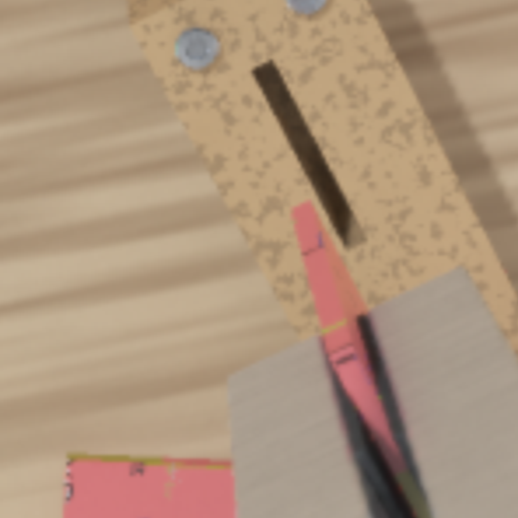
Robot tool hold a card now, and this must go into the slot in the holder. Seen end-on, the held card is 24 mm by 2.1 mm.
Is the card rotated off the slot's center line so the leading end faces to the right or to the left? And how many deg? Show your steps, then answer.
Leading end at (355, 308)
30 mm back along its center line: (402, 461)
If it were straight, that would be at (403, 461)
The difference has a component of 0.6 px to the left
At about 12.42 px/mm, that's 0.6 / 12.42 = 0.0 mm
Its back end leans asin(0.0 / 30) = 0° that way
Final answer: 0°
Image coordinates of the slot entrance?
(310, 156)
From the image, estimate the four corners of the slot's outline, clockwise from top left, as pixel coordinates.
(250, 70), (273, 58), (368, 241), (346, 252)
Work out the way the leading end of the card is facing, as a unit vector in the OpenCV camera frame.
[0.00, -0.30, 0.95]
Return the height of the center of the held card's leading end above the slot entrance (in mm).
40.6
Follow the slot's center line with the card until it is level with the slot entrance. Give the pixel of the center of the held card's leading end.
(308, 159)
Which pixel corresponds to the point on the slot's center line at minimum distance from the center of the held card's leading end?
(357, 305)
